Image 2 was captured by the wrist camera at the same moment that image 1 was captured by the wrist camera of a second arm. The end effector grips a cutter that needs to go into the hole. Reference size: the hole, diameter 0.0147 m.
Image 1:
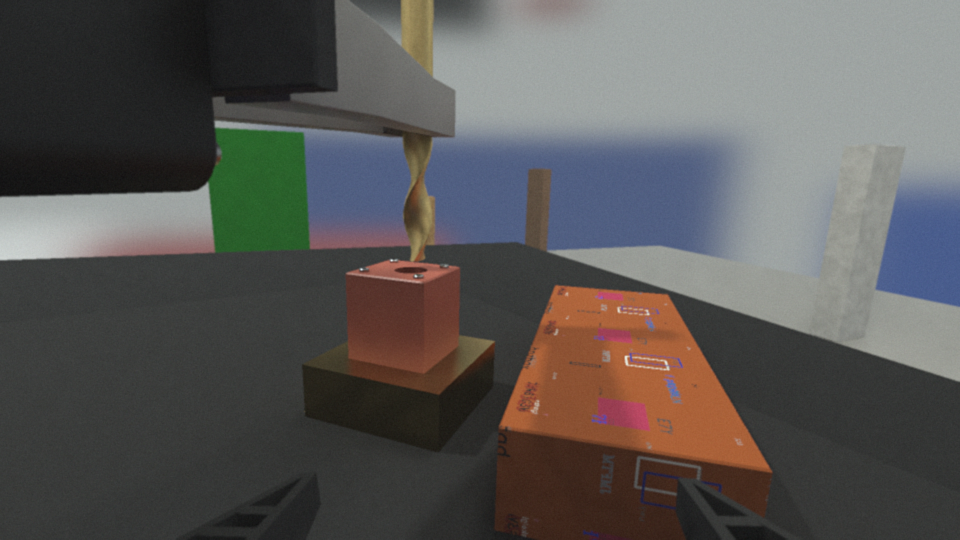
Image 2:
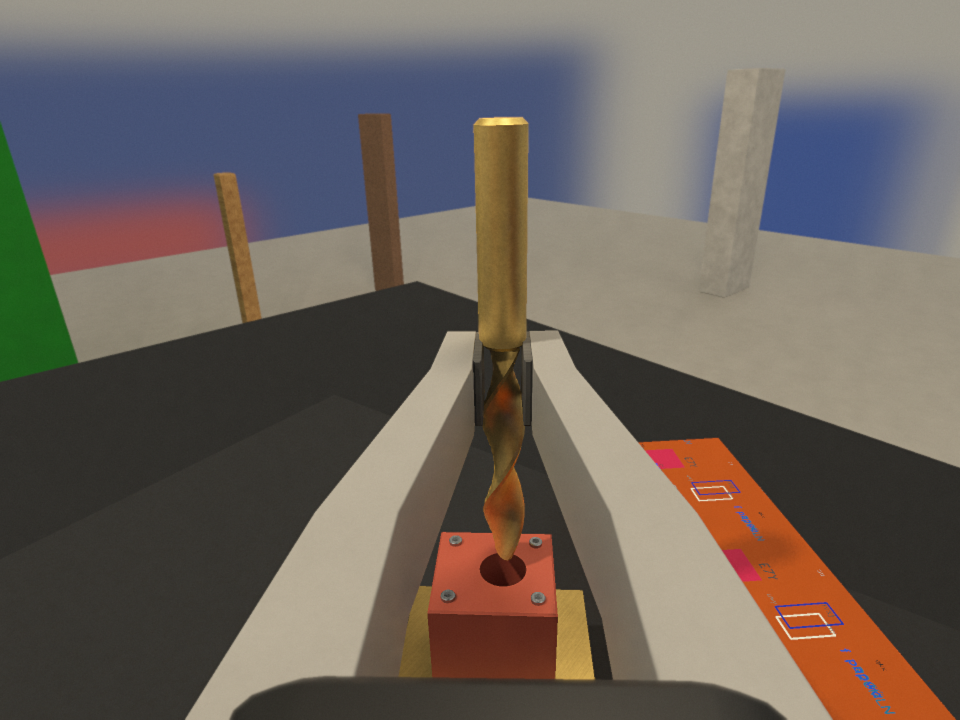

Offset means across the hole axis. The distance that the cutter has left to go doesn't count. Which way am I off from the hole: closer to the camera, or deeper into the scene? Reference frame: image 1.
Deeper into the scene.

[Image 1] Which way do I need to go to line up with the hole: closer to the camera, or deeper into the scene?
Closer to the camera.
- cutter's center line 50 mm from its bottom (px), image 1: (417, 144)
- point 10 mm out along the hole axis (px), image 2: (502, 543)
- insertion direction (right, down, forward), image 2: [0.02, 0.92, 0.40]
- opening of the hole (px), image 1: (410, 270)
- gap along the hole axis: 4.1 mm
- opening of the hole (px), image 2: (503, 568)

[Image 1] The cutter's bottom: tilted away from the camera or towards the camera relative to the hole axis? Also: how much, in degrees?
0 degrees
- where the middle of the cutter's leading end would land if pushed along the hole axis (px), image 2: (504, 556)
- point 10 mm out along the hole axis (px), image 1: (410, 247)
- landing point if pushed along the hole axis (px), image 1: (417, 267)
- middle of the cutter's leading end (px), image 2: (504, 546)
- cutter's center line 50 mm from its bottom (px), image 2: (503, 408)
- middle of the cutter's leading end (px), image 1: (417, 259)
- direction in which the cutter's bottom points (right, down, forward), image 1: [-0.02, 0.98, 0.21]
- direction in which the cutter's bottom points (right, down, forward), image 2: [0.02, 0.92, 0.40]
